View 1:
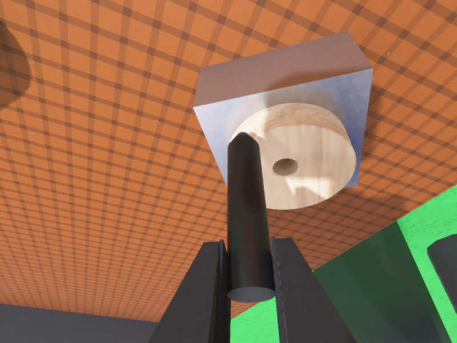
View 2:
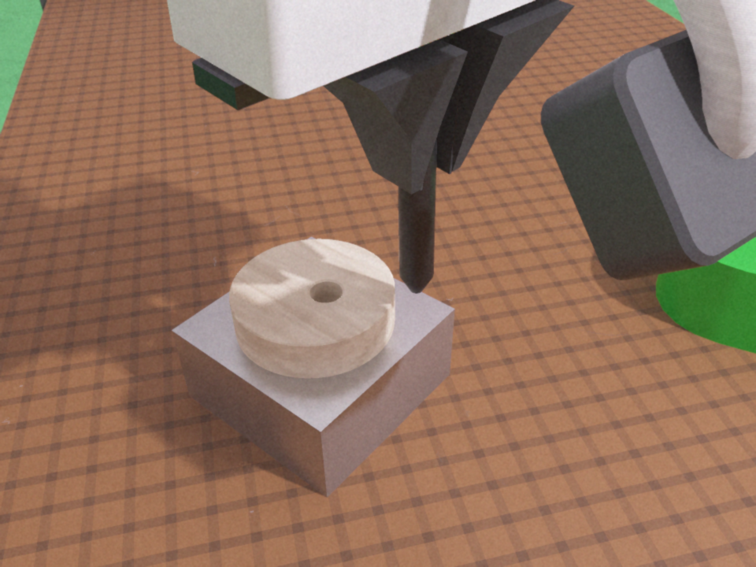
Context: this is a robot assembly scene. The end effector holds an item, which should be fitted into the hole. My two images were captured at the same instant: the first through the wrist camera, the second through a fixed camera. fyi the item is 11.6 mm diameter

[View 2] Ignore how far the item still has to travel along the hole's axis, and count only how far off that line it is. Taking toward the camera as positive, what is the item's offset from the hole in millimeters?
9 mm

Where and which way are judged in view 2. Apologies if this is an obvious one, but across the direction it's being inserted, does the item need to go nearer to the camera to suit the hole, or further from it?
further

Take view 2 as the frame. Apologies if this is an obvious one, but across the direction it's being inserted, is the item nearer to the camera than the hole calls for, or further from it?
nearer

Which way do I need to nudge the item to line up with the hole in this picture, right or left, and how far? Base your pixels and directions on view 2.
Left, 32 mm

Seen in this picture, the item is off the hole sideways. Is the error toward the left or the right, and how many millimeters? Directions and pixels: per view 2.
Toward the right, 32 mm

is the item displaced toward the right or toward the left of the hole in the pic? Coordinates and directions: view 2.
toward the right
